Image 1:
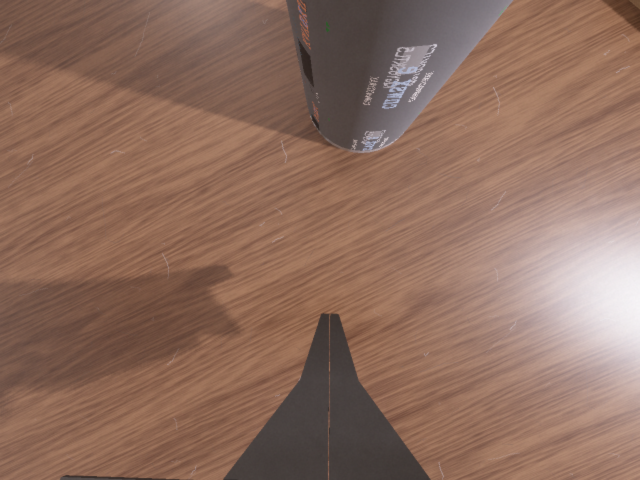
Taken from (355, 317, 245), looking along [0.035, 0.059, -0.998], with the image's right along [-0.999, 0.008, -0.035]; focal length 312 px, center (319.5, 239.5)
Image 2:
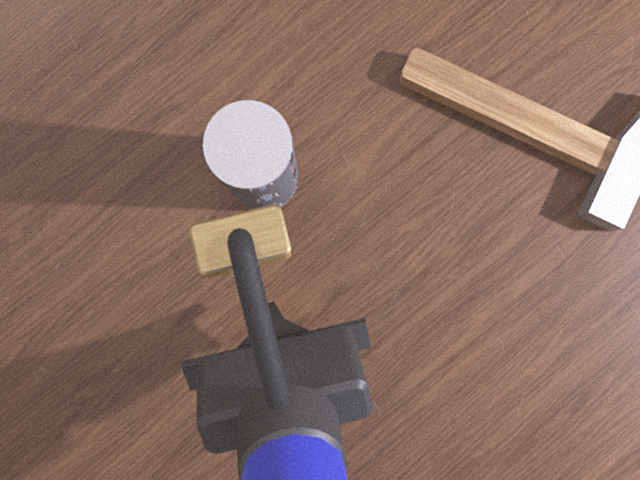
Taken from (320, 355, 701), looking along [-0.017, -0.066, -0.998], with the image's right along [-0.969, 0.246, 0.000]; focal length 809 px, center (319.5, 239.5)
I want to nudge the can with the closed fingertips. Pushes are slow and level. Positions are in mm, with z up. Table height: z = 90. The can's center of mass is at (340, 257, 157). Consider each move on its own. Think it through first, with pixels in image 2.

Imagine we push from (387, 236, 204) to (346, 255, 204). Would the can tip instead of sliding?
Center of mass: (256, 162)
Path: (167, 135) to (240, 148)
The push is 114 mm up, and the edge of the base is 26 mm past the center of mass.
Tipping takes table friction over about 0.2, and most tables have more.
Answer: Yes.

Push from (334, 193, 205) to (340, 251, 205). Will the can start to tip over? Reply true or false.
Center of mass: (256, 162)
Path: (235, 49) to (247, 140)
The push is 115 mm up, and the edge of the base is 26 mm past the center of mass.
Tipping takes table friction over about 0.2, and most tables have more.
Answer: true
